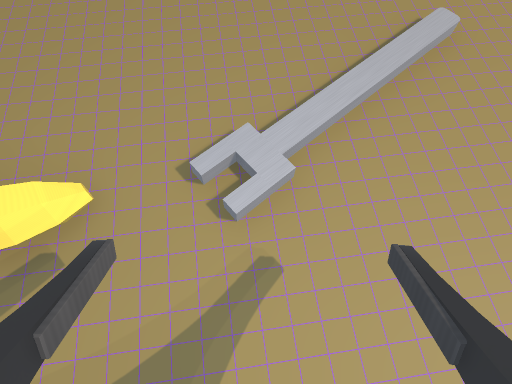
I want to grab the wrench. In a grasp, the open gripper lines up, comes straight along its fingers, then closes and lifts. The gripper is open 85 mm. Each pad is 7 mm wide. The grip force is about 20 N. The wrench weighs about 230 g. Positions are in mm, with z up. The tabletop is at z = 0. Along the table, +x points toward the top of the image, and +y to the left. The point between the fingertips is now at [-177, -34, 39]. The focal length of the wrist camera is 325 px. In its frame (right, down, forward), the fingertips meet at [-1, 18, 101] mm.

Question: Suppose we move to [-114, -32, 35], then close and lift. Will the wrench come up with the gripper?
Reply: No

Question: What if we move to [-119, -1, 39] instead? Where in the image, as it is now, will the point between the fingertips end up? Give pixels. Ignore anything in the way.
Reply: [168, 102]

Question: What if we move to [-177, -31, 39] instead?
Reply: [242, 250]

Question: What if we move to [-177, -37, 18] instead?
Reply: [258, 266]

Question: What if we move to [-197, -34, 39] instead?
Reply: [252, 315]

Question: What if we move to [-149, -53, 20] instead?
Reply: [299, 193]

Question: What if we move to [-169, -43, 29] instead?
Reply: [278, 235]

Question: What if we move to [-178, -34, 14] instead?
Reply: [252, 269]
